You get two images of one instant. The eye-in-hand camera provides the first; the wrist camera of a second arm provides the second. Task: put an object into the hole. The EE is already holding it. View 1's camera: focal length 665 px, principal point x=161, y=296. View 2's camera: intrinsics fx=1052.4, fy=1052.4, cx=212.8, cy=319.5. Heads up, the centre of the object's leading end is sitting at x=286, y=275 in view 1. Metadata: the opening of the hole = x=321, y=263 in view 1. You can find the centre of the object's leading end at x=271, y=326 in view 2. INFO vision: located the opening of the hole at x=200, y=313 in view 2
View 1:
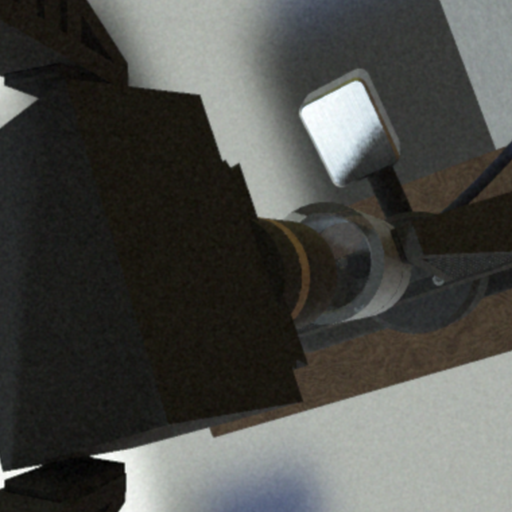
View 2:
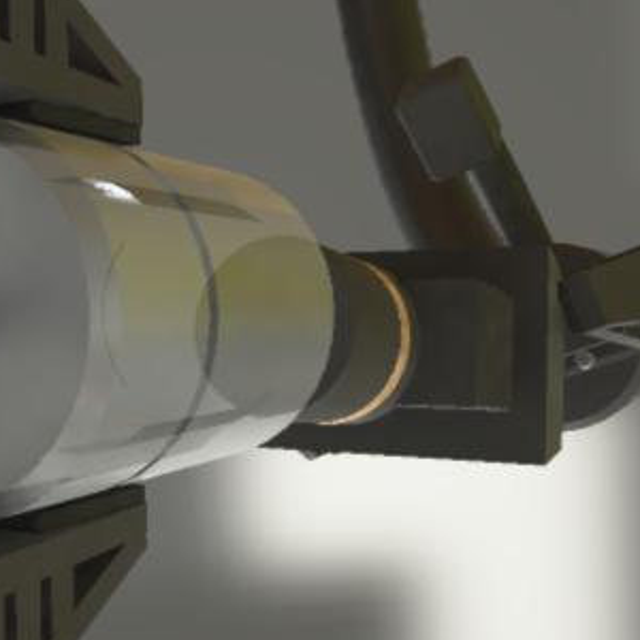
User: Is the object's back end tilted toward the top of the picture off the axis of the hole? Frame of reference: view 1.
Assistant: no

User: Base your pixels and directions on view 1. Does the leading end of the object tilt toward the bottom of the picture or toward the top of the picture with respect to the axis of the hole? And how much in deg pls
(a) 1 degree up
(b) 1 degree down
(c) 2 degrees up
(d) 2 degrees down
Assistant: c

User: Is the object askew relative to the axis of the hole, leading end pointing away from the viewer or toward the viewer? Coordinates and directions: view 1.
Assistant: toward

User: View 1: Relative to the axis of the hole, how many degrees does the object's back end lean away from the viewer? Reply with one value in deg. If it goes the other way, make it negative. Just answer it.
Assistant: 6

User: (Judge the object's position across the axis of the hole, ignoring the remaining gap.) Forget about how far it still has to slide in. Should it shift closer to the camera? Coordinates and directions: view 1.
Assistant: Yes

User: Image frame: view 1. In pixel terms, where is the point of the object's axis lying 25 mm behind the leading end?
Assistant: x=238, y=277

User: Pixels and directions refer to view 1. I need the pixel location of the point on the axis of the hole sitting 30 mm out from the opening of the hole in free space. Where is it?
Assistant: x=286, y=260

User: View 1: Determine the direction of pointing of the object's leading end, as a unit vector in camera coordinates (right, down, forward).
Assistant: [0.59, -0.05, 0.81]

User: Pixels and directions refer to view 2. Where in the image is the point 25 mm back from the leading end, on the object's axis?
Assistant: x=336, y=340

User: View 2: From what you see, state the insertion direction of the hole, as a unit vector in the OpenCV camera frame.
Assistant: [-0.48, 0.01, -0.88]

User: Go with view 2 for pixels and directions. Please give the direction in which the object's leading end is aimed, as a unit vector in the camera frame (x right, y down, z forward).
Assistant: [-0.49, -0.10, -0.87]

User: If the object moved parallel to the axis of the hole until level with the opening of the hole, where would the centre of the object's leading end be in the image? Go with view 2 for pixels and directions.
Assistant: x=178, y=331

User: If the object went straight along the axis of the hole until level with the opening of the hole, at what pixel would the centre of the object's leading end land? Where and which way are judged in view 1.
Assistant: x=317, y=276

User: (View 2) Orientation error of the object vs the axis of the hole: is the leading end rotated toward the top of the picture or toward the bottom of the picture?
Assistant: up

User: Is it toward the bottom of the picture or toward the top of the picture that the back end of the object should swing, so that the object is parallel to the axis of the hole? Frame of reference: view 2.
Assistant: up
